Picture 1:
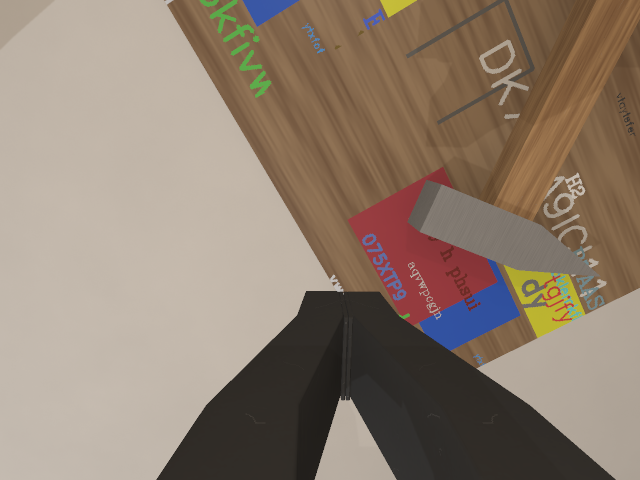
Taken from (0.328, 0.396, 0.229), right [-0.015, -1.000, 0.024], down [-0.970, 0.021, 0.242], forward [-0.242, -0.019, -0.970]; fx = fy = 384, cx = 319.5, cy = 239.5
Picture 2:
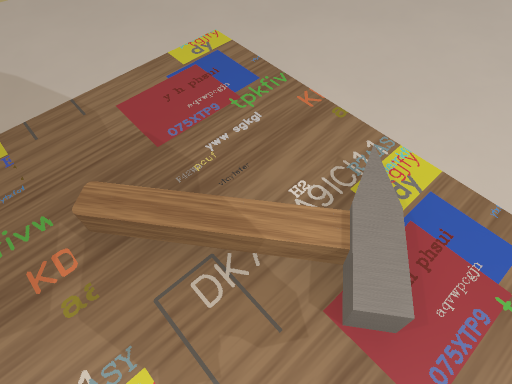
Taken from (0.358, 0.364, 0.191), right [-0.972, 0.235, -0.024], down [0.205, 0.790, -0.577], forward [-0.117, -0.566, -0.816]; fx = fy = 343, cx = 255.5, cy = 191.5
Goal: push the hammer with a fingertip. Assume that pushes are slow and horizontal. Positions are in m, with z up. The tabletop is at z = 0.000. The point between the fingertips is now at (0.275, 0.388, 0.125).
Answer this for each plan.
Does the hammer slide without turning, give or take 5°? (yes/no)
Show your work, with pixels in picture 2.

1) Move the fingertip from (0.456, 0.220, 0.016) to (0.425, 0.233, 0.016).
Center of mass: (356, 241)
Path: (53, 204) to (105, 211)
Looking along the push, its line passes 0.002 m right of the center of mass.
That leaves almost no lever to turn it.
Answer: yes
